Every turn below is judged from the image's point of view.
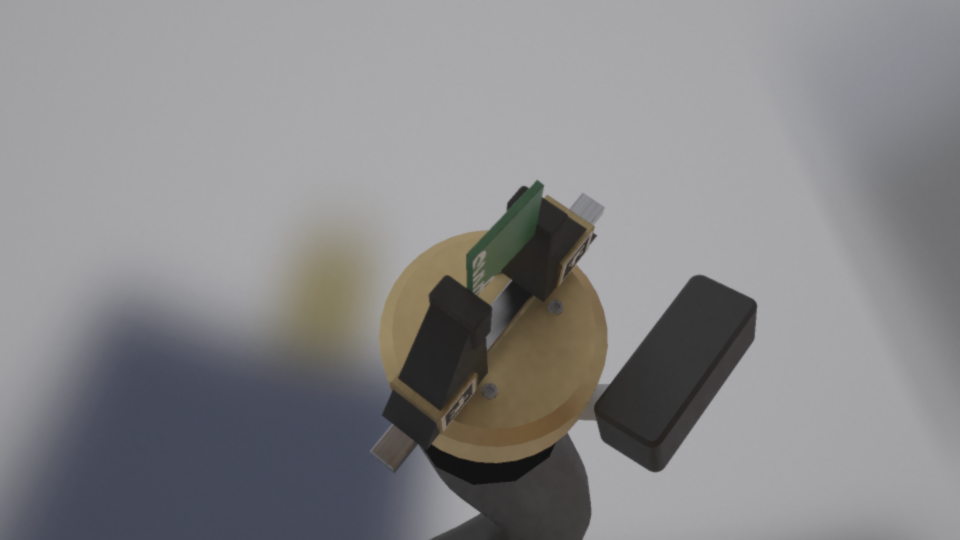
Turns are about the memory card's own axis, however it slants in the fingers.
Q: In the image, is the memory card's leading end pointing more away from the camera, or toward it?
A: Toward
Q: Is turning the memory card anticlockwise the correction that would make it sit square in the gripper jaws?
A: Yes
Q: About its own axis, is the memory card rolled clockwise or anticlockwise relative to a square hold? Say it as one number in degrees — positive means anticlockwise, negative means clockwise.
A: -4
